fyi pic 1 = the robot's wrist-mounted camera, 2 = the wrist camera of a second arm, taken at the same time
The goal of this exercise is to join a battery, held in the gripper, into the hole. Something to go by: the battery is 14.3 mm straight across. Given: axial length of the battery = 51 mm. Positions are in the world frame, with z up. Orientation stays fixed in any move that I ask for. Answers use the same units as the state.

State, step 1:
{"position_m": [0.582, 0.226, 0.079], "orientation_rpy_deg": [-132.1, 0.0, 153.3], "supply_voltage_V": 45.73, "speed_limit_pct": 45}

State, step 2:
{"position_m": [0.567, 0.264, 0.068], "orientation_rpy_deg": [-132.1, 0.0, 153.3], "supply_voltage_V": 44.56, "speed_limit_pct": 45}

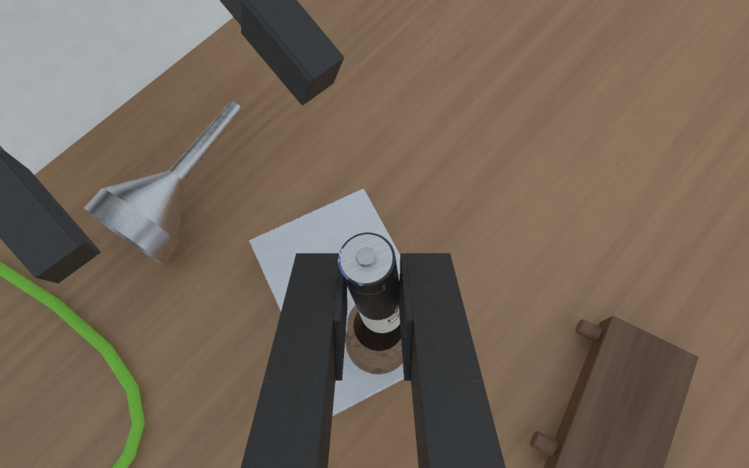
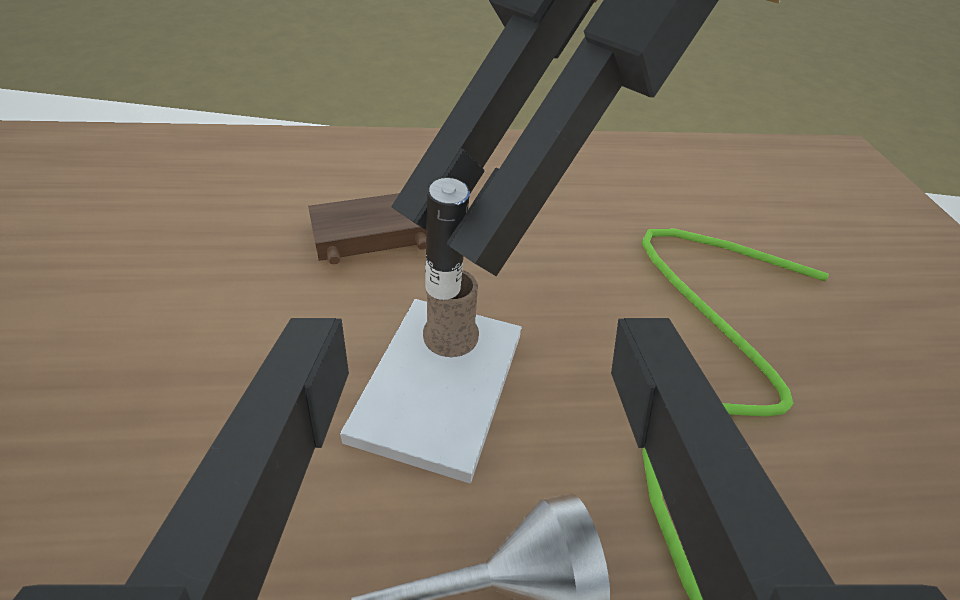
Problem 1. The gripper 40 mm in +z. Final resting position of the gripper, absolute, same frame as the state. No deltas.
[0.567, 0.264, 0.108]
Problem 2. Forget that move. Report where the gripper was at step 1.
[0.582, 0.226, 0.079]
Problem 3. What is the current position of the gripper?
[0.567, 0.264, 0.068]
